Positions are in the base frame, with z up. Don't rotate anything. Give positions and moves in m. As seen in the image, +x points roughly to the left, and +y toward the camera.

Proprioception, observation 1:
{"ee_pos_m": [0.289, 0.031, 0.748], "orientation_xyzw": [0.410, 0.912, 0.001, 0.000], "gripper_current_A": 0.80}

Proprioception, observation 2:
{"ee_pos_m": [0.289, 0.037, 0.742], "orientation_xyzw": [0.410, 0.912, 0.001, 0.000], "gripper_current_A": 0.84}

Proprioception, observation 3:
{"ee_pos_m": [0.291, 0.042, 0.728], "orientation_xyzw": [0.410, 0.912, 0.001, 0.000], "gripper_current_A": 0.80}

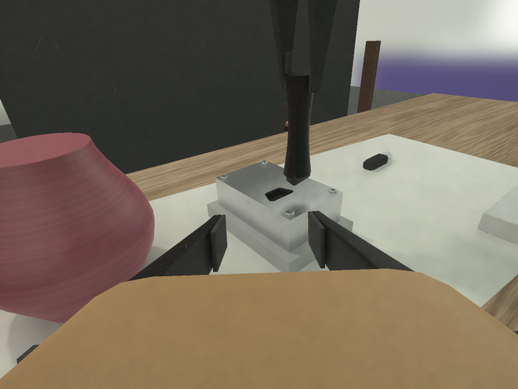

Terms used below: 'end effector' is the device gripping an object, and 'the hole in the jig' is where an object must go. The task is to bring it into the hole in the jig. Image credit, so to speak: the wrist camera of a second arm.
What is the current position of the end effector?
[0.291, 0.042, 0.728]
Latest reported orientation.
[0.410, 0.912, 0.001, 0.000]
